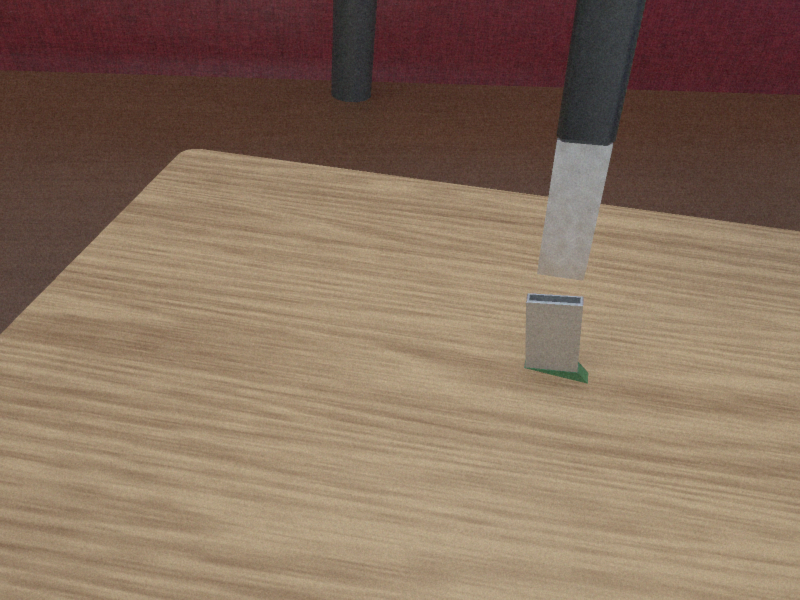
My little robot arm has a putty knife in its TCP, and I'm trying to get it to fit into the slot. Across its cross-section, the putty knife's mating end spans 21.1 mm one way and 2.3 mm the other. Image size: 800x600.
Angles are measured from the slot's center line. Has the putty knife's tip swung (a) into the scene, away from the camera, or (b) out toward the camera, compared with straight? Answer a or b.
b
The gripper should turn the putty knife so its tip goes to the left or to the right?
So the tip goes to the right.
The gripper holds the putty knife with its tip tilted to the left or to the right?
The tip is tilted to the left.
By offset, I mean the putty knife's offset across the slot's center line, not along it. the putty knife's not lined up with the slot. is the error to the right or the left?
to the right
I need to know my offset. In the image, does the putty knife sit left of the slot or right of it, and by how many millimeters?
Right of it, 1.9 mm
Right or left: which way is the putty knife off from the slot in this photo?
It's off to the right.
